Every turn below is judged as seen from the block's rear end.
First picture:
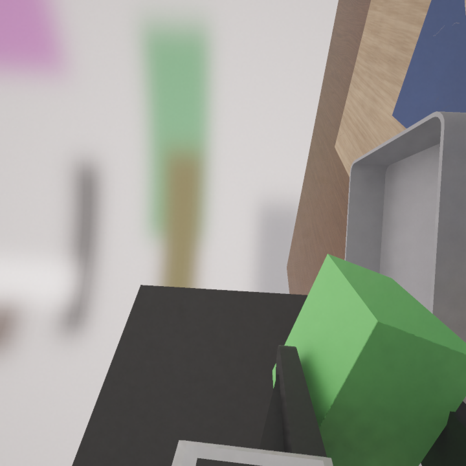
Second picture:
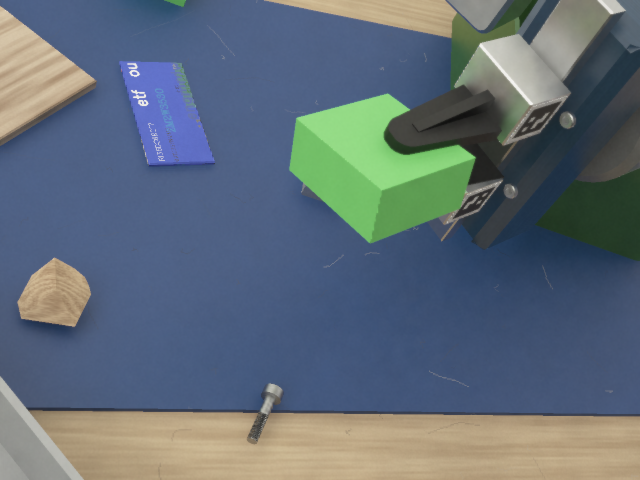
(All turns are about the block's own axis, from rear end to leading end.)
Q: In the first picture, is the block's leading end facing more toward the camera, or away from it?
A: Away

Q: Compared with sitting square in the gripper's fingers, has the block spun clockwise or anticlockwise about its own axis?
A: Clockwise

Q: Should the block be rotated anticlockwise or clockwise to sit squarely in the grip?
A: Anticlockwise

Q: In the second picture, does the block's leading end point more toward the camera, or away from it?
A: Toward
